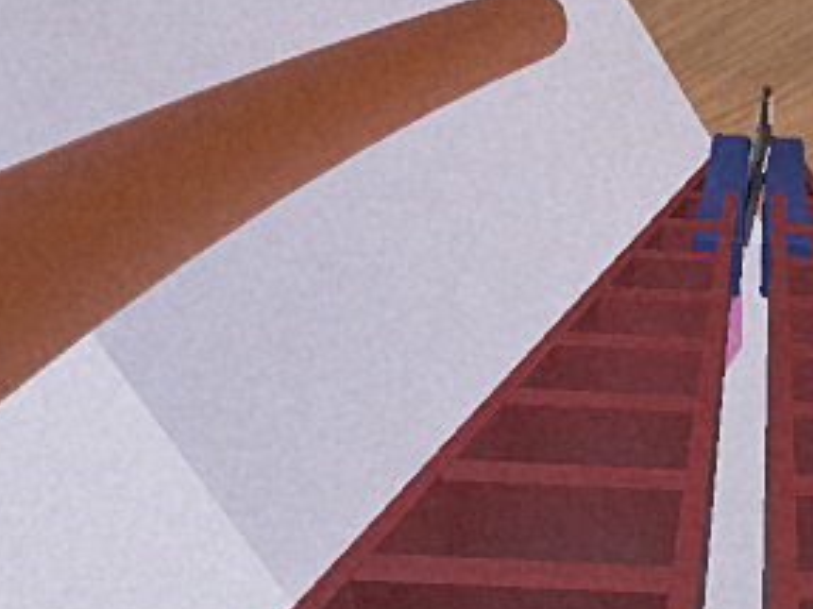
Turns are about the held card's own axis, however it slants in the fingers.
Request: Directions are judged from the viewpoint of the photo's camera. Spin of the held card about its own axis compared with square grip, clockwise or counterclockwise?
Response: clockwise

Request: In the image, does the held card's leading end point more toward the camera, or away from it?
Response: away

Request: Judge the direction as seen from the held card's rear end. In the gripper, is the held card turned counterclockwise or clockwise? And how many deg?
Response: 8 degrees clockwise
